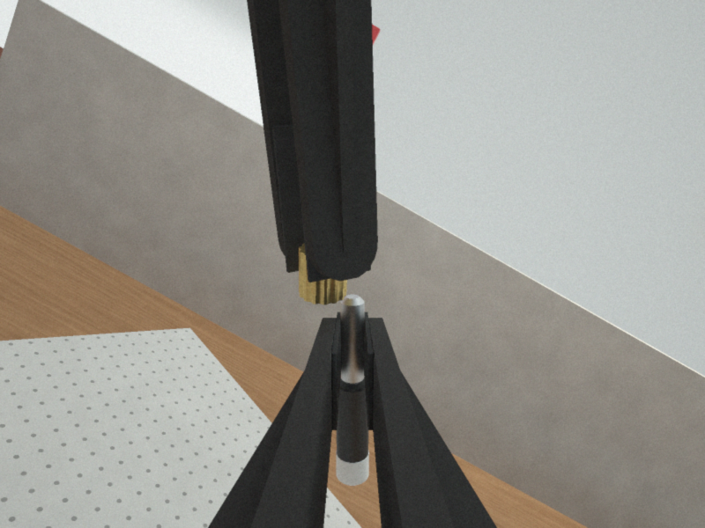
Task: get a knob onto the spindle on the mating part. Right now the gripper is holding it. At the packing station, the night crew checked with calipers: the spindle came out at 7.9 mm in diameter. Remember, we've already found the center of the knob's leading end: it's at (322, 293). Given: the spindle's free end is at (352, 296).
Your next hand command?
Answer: Swing the knob's back end 3° left and 9° away from the camera, pivoting on its leading end. Shift the knob 9.6 mm right and 5.4 mm away from the camera. Then guide it straight on.
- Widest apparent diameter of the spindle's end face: 13 px
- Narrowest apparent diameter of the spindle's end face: 4 px
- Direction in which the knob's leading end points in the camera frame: [-0.05, 0.91, 0.41]
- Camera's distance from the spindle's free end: 14.7 cm
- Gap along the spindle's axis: 3.1 mm
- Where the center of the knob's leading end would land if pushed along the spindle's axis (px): (322, 302)
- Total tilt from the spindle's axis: 9°
